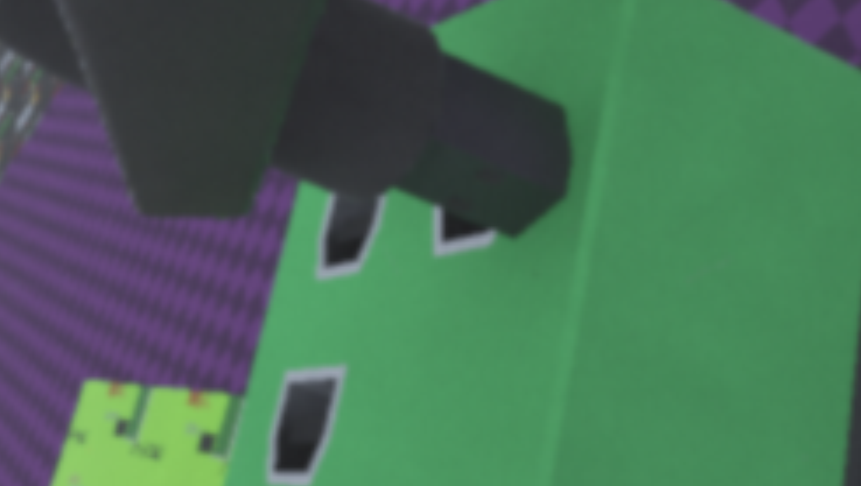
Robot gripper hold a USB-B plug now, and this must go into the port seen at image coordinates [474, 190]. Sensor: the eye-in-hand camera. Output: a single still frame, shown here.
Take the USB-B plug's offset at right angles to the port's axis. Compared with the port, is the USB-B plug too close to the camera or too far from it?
Too close

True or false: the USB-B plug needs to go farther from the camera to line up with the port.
True

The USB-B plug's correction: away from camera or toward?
Away from the camera.

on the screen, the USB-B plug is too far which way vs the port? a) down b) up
b

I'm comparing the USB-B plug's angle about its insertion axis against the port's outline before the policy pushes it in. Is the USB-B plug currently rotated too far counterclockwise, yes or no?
Yes.
